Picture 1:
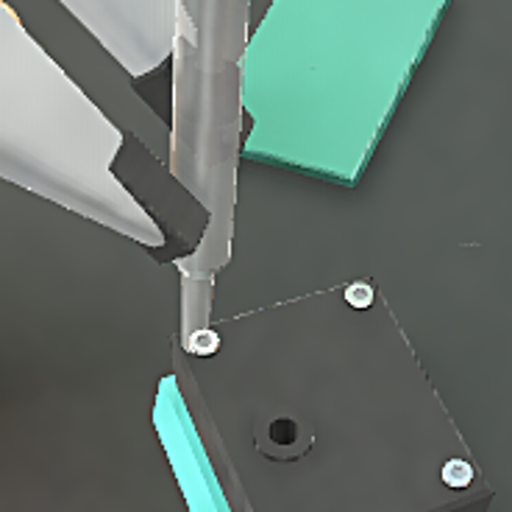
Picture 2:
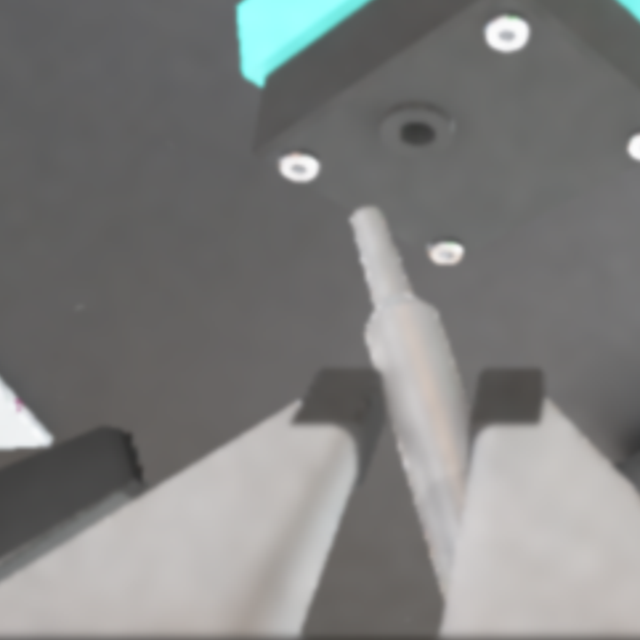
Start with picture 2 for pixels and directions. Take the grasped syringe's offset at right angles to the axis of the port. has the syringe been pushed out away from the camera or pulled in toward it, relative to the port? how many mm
pulled in toward the camera, 13 mm
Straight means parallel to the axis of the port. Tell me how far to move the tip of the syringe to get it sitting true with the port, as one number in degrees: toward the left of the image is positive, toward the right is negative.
-17°
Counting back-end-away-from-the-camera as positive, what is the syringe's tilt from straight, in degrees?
-3 degrees
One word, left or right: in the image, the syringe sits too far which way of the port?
left
